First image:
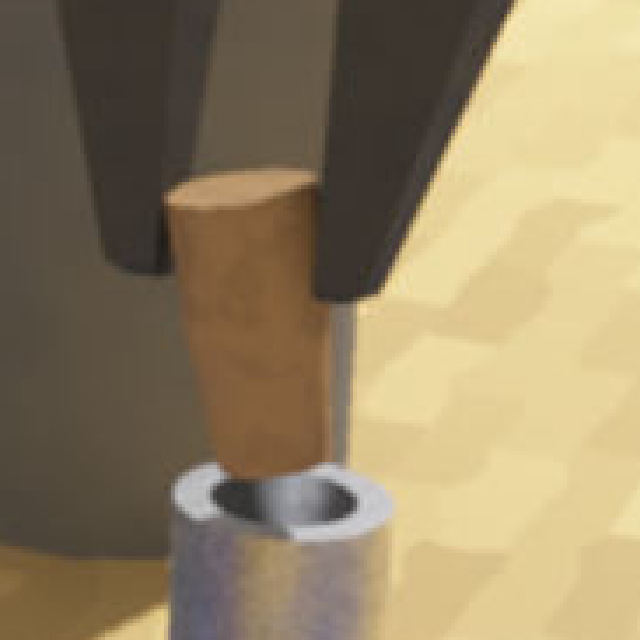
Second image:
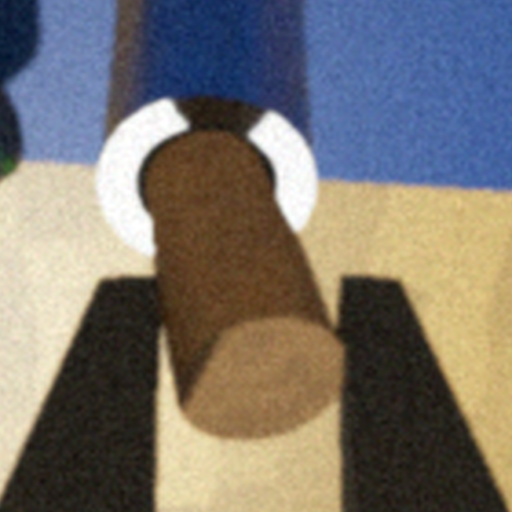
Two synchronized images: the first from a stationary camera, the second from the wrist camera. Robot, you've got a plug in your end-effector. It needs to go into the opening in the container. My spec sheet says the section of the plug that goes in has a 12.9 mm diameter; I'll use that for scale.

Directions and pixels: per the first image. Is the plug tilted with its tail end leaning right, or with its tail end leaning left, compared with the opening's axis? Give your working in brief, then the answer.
Leading end at (275, 462)
20 mm back along its center line: (248, 246)
If it were straight, that would be at (287, 251)
The difference has a component of 39.6 px left
At about 11.31 px/mm, that's 39.6 / 11.31 = 3.5 mm
Its tail end leans asin(3.5 / 20) = 10° that way, so its leading end points right
Answer: Left
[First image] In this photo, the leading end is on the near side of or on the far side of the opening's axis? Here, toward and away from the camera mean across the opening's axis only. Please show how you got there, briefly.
The first image: leading end at (275, 462), opening at (284, 498)
The second image: leading end at (203, 176), opening at (207, 185)
Let g be the gap along the axis, d the offset away from the first image's camera, and s the offset to the right in the first image
s ≈ -1.0 mm
In the first image it looks 3.1 mm out along the axis: 0.93 g + 0.37 d = 3.1
In the second image it looks -0.8 mm out along the axis: 0.6 g + 0.77 d + 0.21 s = -0.8
Solving: g = 5.3 mm, d = -4.9 mm
Answer: Near side
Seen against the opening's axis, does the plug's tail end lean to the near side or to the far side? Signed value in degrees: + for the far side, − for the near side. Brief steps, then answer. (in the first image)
If it were straight, the plug would be seen about 69° from end-on
It's seen about 74° from end-on
Its tail end leans 74 - 69 = 5° to the far side, so its leading end points to the near side
Answer: +5
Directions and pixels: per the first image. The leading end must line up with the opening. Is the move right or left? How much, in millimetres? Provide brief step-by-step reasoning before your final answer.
Leading end at (275, 462), opening at (284, 498)
Gap along the axis ≈ 5.3 mm
Pushed straight in, it lands at (271, 517)
Its miss has a component of 11.0 px left
Scale that way ≈ 11.09 px/mm
Offset = 11.0 / 11.09 = 1.0 mm
Answer: Right, 1.0 mm
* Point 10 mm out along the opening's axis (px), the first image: (290, 395)
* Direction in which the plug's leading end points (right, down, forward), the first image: [0.13, 0.98, 0.17]
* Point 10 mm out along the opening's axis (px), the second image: (205, 254)
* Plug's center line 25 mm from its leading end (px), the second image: (261, 379)
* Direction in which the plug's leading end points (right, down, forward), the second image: [-0.20, -0.68, 0.70]
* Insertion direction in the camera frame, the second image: [-0.01, -0.66, 0.75]
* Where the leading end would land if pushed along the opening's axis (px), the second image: (203, 141)
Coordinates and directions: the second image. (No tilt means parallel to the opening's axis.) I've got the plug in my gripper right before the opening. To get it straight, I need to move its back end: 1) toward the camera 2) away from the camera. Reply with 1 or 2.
1
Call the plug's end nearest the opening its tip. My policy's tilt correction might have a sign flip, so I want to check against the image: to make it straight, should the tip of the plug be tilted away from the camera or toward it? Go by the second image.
The tip should be tilted away from the camera.
